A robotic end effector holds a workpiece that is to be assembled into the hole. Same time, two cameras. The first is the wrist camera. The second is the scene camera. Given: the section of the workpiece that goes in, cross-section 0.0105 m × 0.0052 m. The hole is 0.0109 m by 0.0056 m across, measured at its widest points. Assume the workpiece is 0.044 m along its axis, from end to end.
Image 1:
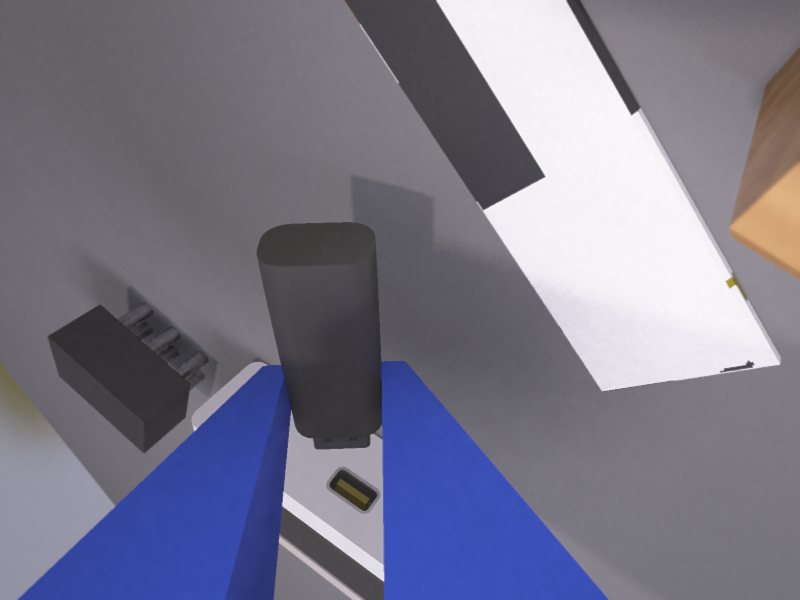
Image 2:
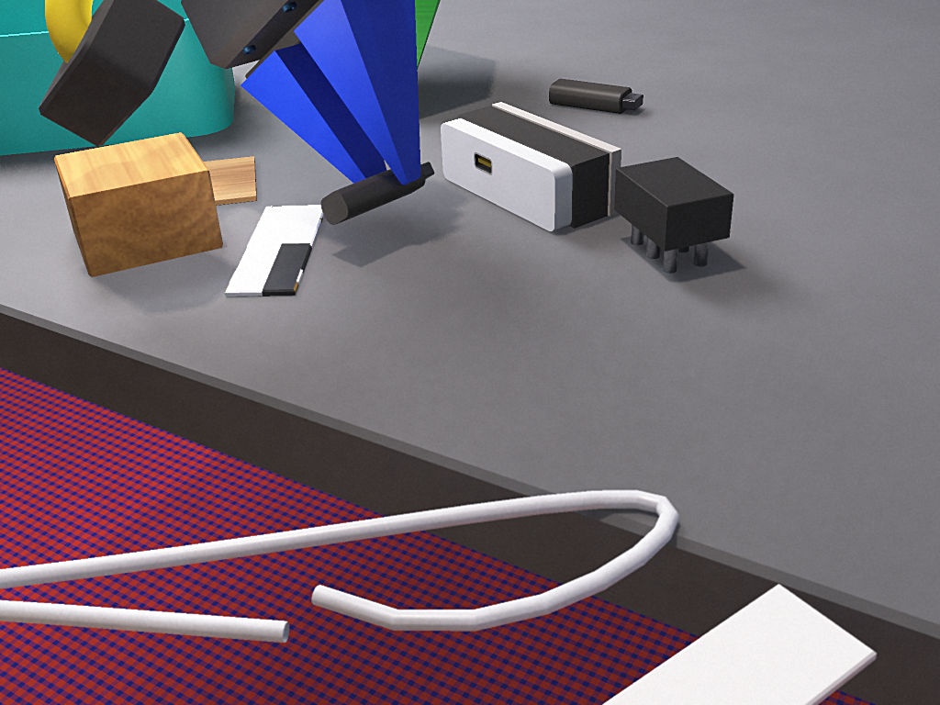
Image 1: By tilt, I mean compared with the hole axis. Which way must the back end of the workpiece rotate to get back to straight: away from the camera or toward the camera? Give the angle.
Toward the camera, 4°
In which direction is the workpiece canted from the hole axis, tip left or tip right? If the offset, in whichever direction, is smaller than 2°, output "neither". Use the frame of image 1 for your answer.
right
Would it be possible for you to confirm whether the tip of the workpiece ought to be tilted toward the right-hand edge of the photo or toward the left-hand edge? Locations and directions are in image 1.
It ought to be tilted toward the left-hand edge.
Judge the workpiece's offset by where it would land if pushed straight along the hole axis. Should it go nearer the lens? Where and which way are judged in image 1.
No
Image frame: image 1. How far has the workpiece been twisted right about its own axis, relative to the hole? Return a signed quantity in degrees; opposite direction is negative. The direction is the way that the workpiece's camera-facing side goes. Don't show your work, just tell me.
34
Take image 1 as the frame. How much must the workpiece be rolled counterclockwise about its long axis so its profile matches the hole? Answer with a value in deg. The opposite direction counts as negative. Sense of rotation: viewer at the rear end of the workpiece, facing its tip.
-34
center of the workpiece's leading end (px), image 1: (342, 437)
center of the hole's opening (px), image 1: (353, 489)
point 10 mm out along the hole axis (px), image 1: (356, 469)
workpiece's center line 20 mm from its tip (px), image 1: (333, 365)
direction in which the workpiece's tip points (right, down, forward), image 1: [0.01, 0.76, 0.65]
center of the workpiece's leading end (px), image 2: (425, 171)
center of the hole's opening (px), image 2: (483, 163)
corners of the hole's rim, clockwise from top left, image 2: (474, 153), (491, 160), (491, 174), (475, 166)
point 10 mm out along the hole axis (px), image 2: (462, 169)
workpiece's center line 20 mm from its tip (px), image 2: (385, 187)
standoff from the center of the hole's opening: 2.84 cm
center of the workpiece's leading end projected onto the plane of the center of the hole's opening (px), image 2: (485, 153)
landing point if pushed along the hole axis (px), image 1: (335, 502)
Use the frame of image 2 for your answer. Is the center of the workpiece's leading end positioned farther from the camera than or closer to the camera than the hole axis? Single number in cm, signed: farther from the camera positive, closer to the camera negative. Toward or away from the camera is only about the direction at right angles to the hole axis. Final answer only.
-0.35
